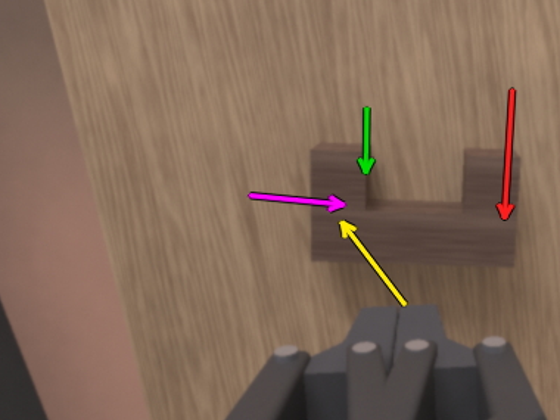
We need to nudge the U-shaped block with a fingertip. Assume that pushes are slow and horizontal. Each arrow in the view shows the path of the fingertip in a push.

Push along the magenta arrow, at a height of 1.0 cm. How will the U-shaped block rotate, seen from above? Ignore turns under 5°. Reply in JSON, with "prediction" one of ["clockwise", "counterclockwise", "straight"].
{"prediction": "straight"}

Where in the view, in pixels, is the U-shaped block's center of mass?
(415, 212)

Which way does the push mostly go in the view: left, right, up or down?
right
